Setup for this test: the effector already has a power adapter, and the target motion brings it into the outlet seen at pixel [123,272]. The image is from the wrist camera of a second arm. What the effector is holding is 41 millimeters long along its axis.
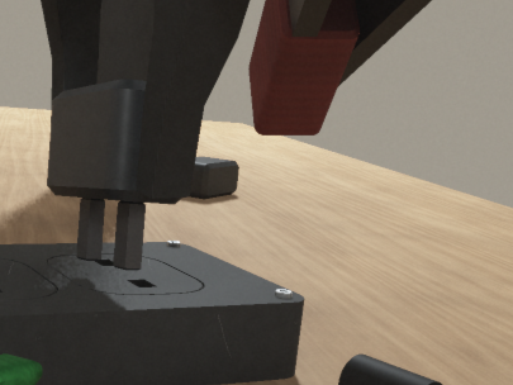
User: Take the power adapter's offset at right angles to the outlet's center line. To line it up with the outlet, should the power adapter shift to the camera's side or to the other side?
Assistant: the other side

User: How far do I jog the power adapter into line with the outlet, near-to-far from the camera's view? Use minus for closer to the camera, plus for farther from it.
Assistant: +17.4 mm

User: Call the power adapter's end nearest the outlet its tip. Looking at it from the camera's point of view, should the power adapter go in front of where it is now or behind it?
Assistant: behind

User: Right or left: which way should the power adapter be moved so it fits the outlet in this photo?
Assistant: right

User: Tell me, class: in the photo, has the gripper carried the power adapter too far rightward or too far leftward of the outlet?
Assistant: It has carried it too far leftward.

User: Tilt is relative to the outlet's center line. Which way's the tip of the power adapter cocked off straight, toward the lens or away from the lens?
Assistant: Toward

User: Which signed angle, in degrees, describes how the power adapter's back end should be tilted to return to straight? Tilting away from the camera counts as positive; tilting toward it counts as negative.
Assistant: -8.5°

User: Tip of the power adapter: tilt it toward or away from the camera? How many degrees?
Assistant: Away, 8.5°
